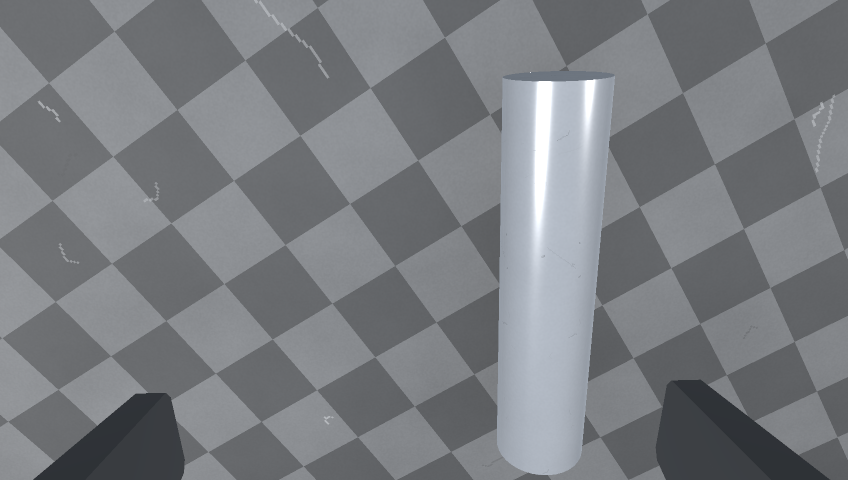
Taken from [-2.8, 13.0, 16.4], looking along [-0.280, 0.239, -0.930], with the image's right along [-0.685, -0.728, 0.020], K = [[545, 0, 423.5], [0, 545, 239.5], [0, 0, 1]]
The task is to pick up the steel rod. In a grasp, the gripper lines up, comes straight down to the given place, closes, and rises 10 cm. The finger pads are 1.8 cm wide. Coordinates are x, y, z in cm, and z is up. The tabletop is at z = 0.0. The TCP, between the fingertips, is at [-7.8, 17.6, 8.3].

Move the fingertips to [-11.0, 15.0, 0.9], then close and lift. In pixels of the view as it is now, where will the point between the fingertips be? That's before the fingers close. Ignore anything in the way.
[544, 274]

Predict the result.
It's held firmly, and lifts cleanly.
